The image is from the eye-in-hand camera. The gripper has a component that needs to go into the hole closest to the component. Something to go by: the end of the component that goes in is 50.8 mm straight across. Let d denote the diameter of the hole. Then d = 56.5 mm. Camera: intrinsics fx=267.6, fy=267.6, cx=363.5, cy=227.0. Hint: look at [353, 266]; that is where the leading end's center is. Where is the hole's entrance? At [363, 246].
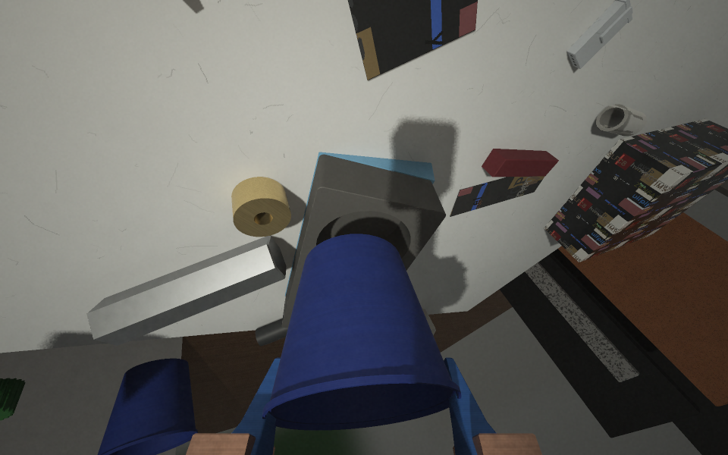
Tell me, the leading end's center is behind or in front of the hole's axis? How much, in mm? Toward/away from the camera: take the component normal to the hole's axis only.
6 mm in front
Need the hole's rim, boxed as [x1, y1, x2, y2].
[316, 211, 410, 273]
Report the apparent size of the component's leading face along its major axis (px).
96
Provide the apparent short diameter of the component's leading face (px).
58
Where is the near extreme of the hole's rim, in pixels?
[361, 211]
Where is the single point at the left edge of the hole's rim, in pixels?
[316, 250]
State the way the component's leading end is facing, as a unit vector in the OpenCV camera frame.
[-0.09, -0.71, 0.70]
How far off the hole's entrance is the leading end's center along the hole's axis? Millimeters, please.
19 mm
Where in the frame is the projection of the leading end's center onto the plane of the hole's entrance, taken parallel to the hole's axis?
[351, 240]
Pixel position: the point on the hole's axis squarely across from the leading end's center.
[366, 272]
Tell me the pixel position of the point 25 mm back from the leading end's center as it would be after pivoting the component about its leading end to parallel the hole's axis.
[356, 310]
